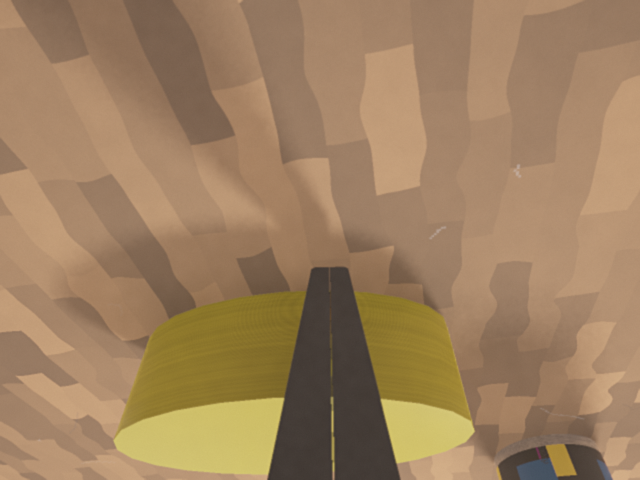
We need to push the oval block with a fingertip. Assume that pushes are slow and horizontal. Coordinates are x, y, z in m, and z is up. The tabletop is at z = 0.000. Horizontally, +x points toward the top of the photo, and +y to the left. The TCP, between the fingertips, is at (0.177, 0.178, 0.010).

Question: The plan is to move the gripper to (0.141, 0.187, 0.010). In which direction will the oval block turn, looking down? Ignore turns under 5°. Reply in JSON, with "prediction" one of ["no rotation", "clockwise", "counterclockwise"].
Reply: {"prediction": "no rotation"}

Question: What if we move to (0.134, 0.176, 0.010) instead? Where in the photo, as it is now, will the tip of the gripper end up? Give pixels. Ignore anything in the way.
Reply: (333, 356)
